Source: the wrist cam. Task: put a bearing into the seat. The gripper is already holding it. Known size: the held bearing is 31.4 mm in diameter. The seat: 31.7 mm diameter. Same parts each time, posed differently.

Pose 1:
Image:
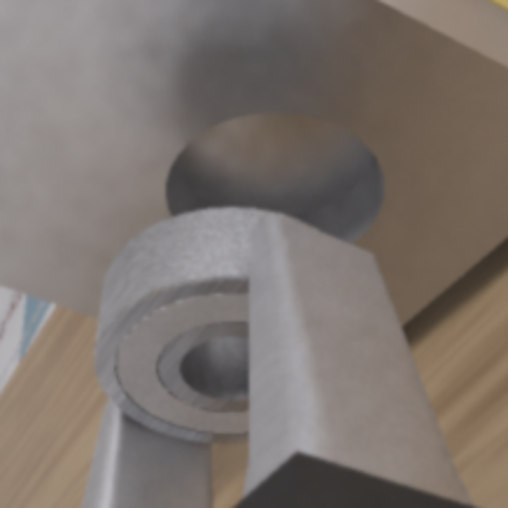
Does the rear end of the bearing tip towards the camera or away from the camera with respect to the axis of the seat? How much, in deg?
towards, 2.4°

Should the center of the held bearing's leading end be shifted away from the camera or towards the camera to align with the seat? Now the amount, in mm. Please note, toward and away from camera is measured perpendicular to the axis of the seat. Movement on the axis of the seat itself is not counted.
away, 4.0 mm

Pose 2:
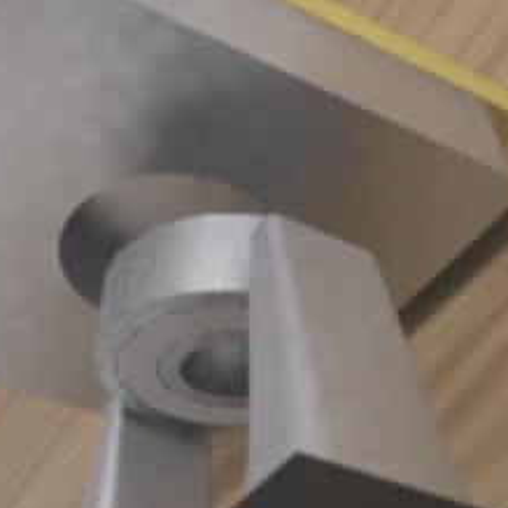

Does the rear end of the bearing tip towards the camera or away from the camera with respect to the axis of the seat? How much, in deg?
away, 5.1°

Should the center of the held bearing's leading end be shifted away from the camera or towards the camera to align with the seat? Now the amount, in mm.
away, 7.6 mm

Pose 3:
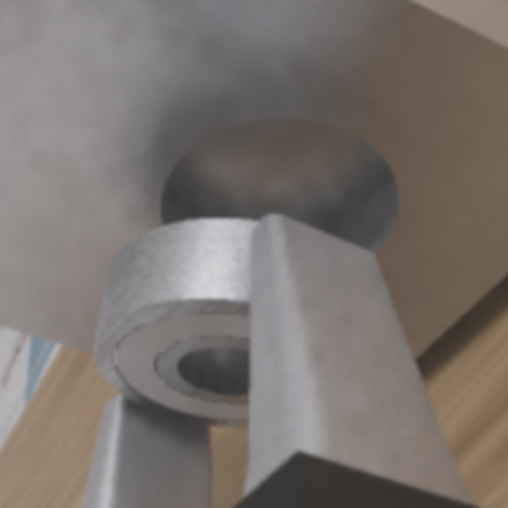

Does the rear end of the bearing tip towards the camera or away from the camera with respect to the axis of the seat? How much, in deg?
away, 8.8°

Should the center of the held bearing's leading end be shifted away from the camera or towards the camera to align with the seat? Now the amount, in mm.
towards, 1.3 mm

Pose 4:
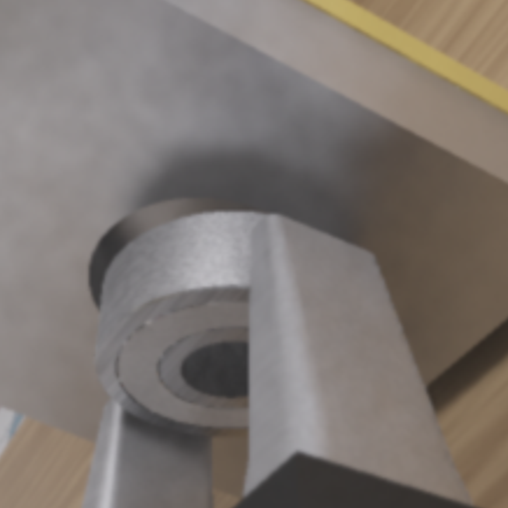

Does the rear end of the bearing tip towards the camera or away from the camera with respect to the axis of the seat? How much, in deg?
away, 5.9°

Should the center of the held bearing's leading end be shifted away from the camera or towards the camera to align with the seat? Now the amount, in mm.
away, 4.4 mm

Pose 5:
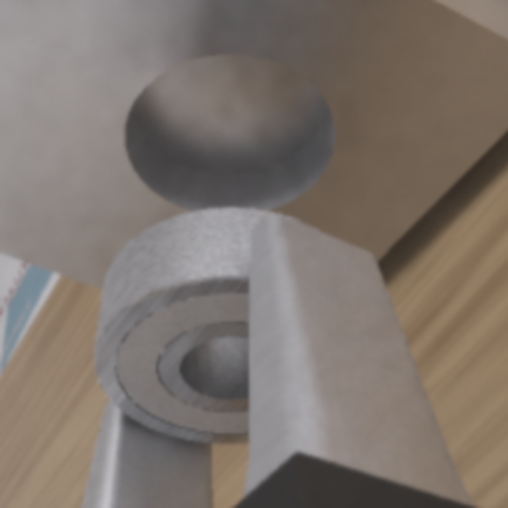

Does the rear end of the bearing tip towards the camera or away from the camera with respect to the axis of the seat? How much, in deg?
0.0°

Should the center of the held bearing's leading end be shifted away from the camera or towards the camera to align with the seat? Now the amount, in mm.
0.0 mm

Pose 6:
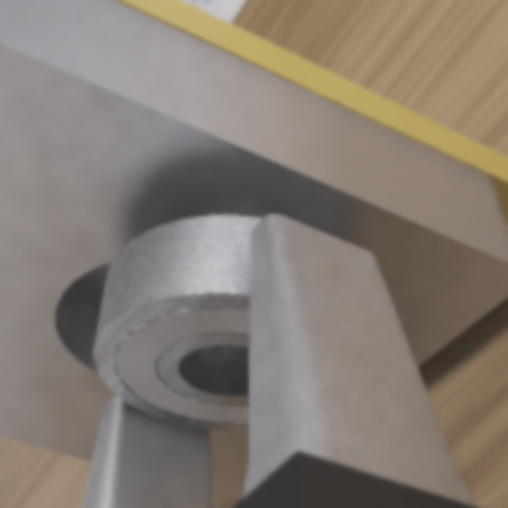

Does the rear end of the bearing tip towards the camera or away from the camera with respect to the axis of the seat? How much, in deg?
away, 4.4°

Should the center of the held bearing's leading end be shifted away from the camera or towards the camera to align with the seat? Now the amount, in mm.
away, 15.3 mm

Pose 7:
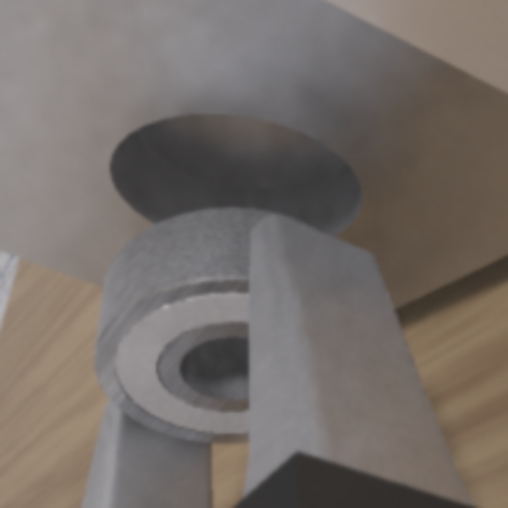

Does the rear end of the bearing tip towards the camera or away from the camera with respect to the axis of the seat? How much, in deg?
towards, 16.0°

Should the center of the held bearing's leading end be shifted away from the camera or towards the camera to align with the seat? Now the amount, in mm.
towards, 6.7 mm

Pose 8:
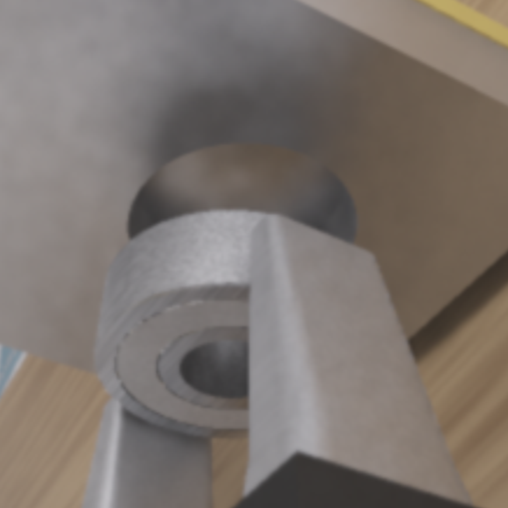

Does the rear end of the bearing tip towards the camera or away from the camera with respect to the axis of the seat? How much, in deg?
away, 2.6°

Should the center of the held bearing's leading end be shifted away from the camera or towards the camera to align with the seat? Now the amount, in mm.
away, 3.1 mm
